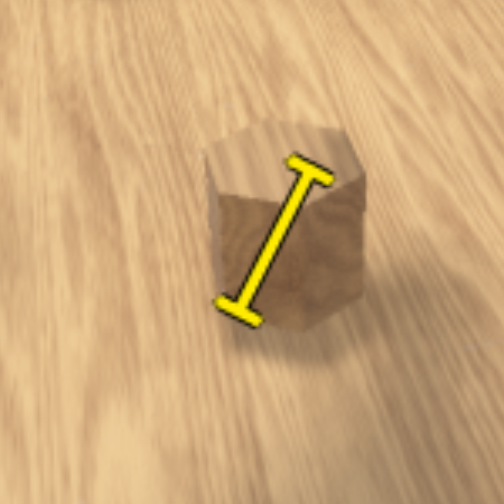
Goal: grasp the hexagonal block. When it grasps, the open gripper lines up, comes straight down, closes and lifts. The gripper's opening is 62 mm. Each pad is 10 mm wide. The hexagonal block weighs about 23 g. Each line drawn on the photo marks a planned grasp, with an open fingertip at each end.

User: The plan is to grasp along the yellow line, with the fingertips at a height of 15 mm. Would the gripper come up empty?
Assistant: No.
